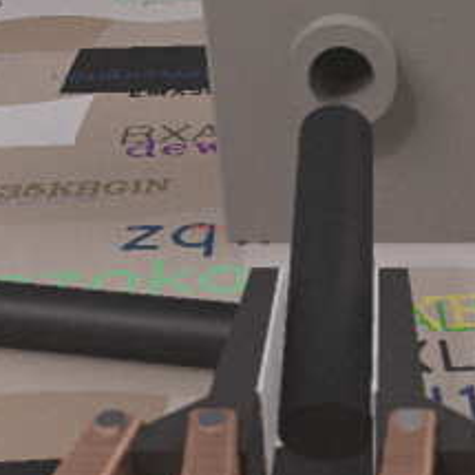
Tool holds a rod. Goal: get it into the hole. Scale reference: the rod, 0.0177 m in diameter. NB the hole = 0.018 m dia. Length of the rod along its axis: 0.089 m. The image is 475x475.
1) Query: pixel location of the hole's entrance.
(341, 78)
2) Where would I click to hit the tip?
(336, 135)
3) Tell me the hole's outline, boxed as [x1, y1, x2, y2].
[308, 46, 374, 109]
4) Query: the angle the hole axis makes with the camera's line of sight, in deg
21 degrees
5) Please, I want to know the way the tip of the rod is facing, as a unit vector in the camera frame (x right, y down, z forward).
[-0.01, -0.73, 0.68]
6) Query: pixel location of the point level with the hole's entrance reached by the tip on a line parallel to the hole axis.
(341, 78)
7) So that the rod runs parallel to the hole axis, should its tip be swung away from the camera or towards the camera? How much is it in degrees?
away, 12 degrees
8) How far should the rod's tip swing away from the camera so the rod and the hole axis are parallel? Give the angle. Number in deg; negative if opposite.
12
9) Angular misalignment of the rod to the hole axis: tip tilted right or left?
left
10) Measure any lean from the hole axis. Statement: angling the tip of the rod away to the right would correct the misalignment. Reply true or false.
true
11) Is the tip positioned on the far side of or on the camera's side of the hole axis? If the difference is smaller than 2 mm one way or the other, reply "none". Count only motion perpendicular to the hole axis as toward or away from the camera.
none
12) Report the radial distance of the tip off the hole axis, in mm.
0.0 mm
